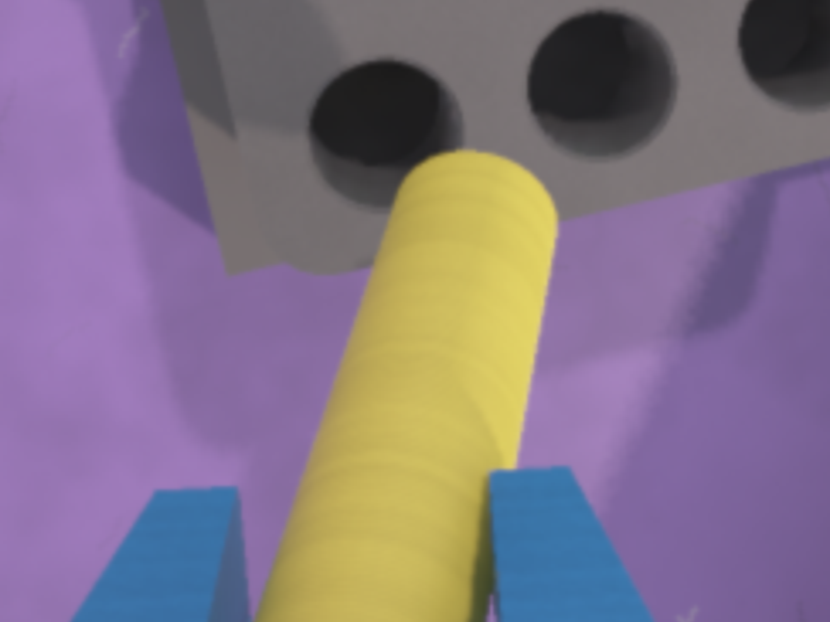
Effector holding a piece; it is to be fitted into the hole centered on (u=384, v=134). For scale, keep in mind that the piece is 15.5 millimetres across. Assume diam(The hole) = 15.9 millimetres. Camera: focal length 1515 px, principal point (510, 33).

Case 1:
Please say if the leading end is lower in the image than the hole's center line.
yes

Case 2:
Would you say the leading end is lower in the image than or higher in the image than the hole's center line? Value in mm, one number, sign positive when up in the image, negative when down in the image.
-4.3

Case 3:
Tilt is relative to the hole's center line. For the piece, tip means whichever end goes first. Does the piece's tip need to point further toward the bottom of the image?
Yes

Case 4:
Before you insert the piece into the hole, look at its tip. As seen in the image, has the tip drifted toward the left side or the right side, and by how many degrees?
The right side, 15 degrees

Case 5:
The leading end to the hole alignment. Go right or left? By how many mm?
left, 7.9 mm

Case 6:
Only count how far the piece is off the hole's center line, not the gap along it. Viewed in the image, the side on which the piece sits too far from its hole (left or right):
Right

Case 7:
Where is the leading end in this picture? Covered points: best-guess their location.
(477, 209)

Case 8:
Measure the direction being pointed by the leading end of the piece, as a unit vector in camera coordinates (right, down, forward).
[0.13, -0.49, 0.86]

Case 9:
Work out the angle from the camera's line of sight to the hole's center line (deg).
11°

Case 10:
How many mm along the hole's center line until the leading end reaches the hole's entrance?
Unclear when looking along the axis: roughly 13 to 30 mm. A look from the side would settle it.

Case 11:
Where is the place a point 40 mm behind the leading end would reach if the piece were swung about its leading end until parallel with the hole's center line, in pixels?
(546, 341)

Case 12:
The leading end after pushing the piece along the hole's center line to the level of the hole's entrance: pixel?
(458, 172)
